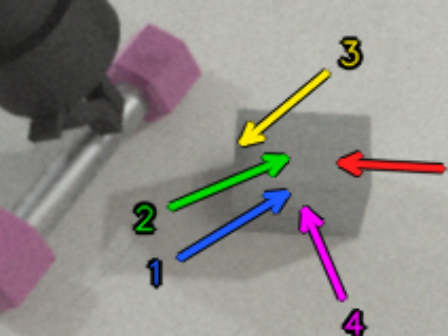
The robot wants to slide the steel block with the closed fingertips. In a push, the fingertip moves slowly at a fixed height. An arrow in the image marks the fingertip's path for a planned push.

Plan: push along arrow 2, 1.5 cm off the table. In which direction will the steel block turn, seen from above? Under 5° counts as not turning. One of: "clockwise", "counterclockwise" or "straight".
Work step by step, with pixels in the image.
The push goes from [171, 206] to [284, 158].
In the image, it goes mostly right.
The center of mass is at [298, 174]. Projected to the push's height, it's at [296, 187].
The push's line passes above the center of mass.
Pushing right, above the center of mass, turns it clockwise.
Answer: clockwise
